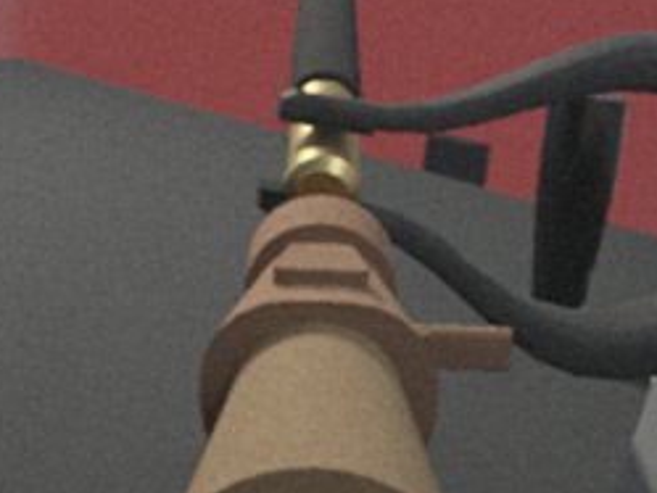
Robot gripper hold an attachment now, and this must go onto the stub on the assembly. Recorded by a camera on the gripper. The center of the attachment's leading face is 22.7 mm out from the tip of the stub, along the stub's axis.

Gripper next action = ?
It's lined up and straight, so guide it straight on.
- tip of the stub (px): [322, 195]
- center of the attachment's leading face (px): [321, 261]
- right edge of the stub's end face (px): [349, 196]
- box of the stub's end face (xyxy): [296, 171, 348, 219]
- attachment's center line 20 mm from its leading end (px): [319, 334]
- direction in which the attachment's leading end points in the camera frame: [0.06, -0.27, 0.96]
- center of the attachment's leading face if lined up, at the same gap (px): [321, 261]
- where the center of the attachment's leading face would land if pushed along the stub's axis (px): [322, 195]
